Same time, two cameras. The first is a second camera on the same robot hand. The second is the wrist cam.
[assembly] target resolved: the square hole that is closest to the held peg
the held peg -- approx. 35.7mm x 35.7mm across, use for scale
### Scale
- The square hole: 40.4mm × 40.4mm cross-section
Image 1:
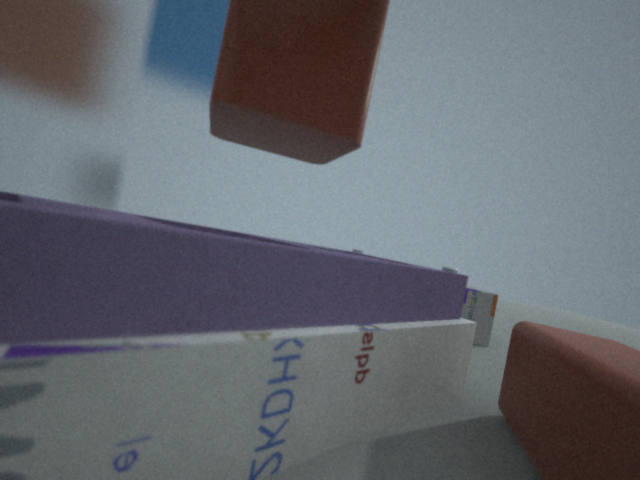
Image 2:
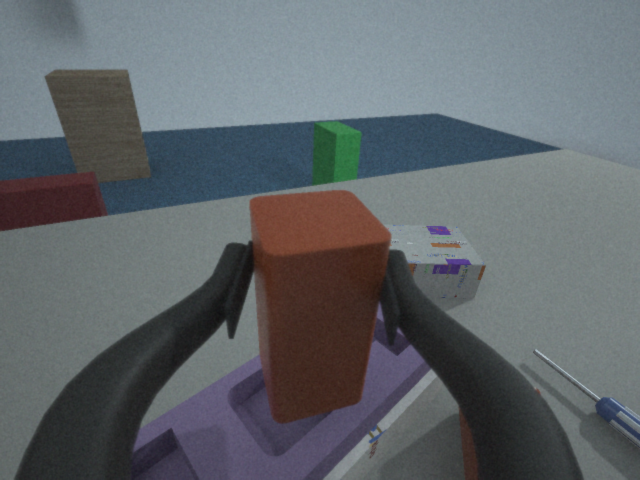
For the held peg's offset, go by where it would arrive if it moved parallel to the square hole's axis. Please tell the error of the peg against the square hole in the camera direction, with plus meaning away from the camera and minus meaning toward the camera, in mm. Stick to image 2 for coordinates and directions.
-7.4 mm
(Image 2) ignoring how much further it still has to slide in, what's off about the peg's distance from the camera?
it's too close
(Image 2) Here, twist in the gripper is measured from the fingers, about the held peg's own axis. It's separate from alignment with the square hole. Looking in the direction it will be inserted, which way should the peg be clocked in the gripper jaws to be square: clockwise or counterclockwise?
Clockwise
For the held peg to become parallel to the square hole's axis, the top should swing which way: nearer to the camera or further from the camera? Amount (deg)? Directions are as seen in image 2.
0°
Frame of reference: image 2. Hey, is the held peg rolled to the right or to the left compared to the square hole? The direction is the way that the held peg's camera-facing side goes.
Left
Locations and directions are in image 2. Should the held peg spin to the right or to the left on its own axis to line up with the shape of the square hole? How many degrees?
25° right
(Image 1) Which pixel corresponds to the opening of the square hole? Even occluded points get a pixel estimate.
(222,232)
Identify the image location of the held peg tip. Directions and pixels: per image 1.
(278,140)
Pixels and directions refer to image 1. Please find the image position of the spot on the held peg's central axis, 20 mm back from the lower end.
(293,66)
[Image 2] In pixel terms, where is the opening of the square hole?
(282,398)
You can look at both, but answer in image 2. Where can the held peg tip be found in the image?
(308,373)
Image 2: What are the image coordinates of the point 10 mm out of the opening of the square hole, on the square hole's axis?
(281,384)
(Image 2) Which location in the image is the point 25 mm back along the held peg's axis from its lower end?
(310,330)
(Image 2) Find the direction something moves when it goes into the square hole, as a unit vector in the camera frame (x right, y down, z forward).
[-0.04, 0.85, 0.52]
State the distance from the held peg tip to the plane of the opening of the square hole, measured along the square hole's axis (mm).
27.2
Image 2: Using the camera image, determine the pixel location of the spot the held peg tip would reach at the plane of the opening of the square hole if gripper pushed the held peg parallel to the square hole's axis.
(307,412)
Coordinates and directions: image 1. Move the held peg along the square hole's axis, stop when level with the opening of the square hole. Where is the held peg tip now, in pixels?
(259,239)
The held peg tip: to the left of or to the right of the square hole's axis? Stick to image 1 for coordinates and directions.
Right
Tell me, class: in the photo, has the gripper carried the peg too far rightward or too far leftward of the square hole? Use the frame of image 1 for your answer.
It has carried it too far rightward.
